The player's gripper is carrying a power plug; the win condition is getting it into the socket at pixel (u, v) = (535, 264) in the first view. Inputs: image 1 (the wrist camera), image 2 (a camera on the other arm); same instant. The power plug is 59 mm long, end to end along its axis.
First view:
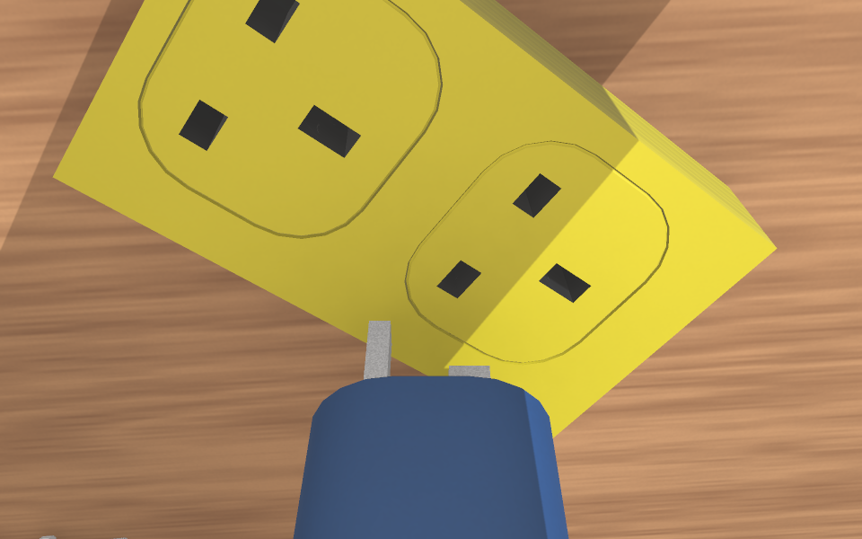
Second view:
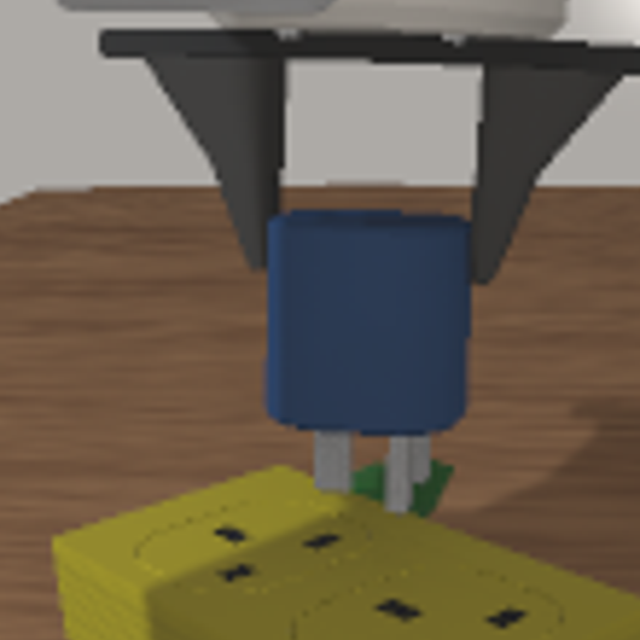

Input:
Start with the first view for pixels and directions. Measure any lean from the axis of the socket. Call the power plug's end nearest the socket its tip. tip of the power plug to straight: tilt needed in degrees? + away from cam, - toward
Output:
+4.1°

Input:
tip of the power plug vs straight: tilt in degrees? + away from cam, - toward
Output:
-4.1°

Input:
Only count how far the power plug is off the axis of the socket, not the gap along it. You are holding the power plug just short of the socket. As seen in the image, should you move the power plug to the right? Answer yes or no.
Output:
Yes

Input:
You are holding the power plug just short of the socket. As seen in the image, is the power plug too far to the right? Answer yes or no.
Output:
No

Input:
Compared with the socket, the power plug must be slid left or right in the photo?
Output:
Right

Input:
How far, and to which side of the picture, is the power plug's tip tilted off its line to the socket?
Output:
3.0° to the right

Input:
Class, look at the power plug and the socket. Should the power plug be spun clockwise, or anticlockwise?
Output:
clockwise

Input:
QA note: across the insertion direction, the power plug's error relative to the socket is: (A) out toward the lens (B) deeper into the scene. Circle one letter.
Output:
B

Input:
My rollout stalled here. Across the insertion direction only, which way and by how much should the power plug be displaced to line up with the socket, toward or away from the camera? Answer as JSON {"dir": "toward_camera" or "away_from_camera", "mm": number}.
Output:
{"dir": "toward_camera", "mm": 19.0}

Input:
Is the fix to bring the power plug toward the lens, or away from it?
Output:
Toward the lens, 19.0 mm.
